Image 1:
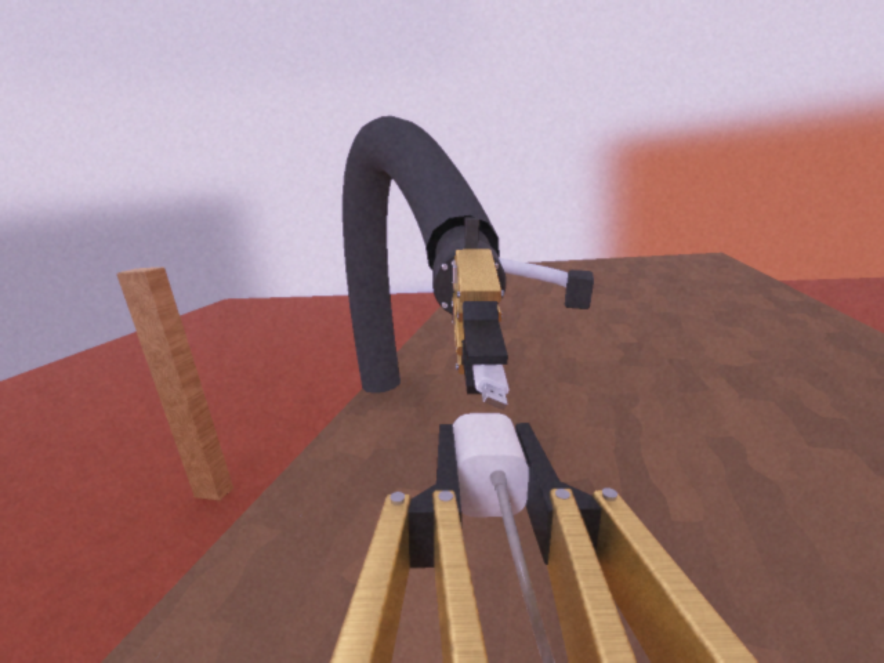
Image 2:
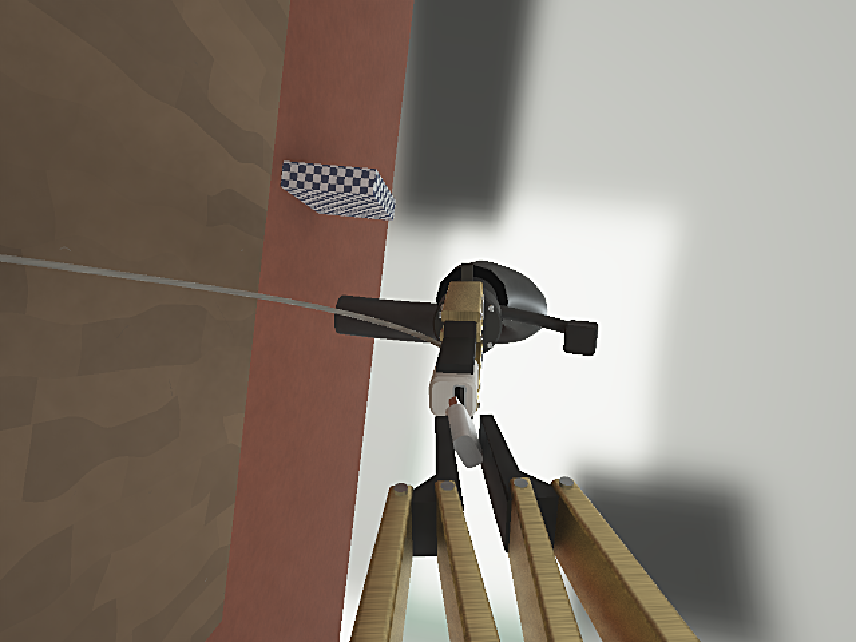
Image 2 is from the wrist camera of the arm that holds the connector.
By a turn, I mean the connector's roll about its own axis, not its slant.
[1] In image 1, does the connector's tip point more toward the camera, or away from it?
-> toward

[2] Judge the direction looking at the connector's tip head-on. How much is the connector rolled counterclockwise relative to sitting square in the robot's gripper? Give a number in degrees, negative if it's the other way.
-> -28
